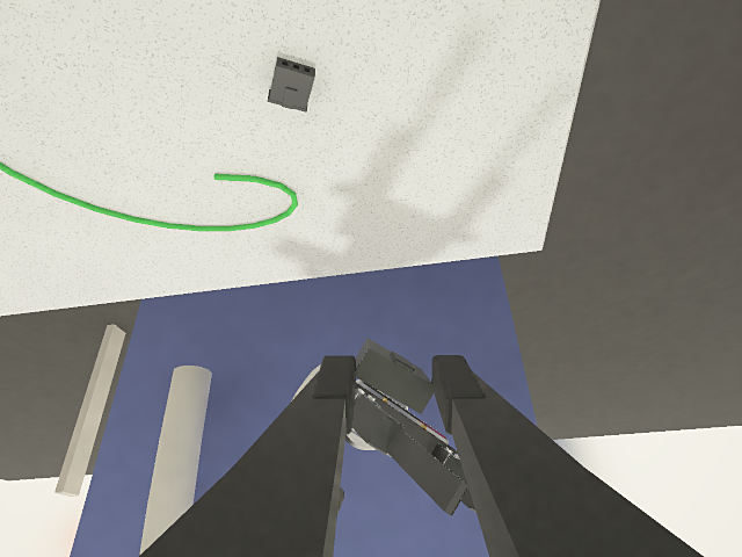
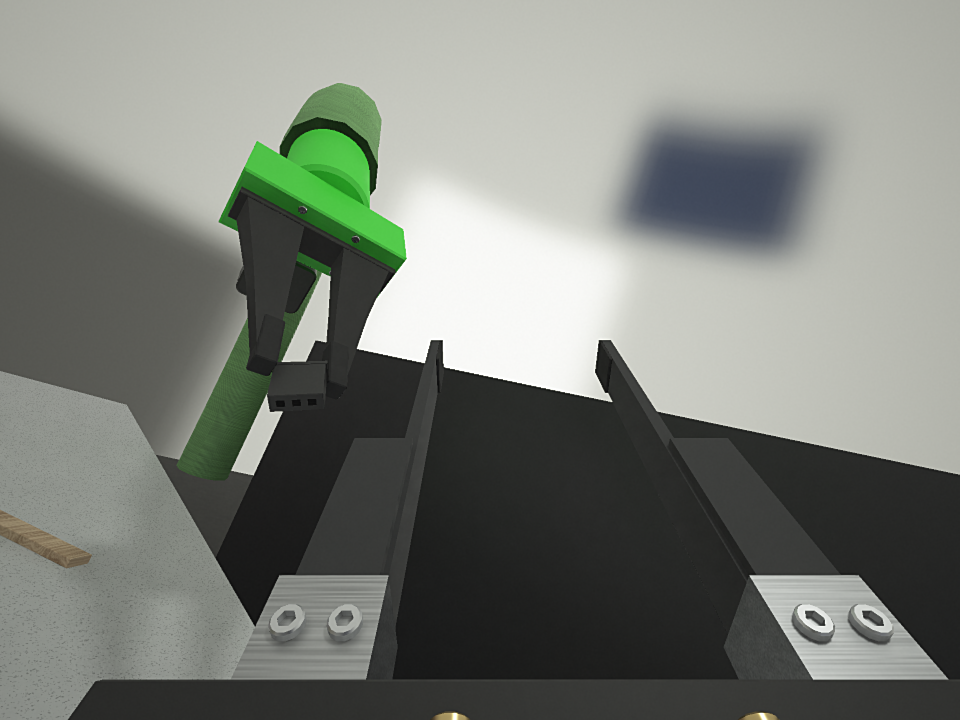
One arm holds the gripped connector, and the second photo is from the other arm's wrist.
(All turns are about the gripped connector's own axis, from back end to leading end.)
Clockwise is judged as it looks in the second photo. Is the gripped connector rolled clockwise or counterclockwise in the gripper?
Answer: counterclockwise
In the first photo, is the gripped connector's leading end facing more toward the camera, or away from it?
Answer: away
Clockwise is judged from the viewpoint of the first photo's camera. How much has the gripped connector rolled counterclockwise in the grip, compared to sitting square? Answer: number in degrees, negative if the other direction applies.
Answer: -30.4
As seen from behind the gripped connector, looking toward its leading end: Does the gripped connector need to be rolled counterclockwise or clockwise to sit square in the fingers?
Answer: counterclockwise
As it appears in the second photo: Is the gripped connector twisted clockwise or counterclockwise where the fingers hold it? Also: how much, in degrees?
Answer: counterclockwise, 30.4°
